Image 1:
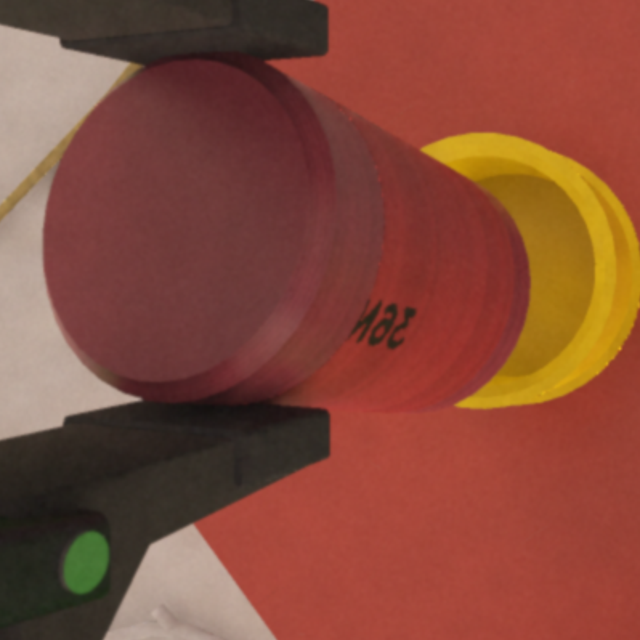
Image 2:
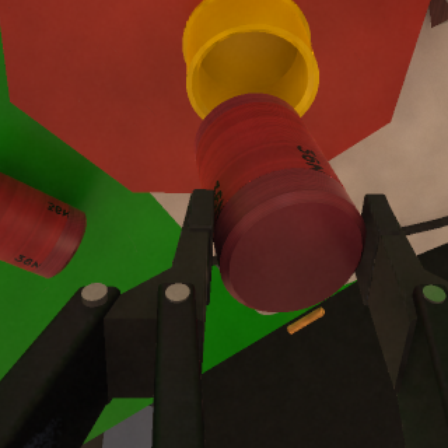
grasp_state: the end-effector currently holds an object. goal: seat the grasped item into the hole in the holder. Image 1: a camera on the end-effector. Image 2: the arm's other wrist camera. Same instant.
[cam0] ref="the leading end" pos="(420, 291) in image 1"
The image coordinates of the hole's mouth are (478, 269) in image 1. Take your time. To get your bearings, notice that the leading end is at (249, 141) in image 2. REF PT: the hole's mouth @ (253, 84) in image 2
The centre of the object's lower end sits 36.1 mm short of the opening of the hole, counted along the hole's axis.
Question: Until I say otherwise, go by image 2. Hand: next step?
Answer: Tilt the object's tail end 7.8° left and 7.8° to the far side, pivoting on its leading end. Shift the object 4.5 mm right. Then slide it straight in.
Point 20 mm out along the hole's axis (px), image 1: (449, 265)
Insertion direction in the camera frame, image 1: [0.23, 0.05, 0.97]
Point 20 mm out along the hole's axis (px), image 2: (258, 113)
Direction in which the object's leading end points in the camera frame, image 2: [-0.27, -0.42, 0.87]
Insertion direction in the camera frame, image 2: [-0.15, -0.56, 0.82]
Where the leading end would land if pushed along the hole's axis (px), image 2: (242, 84)
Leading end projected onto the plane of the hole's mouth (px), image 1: (477, 294)
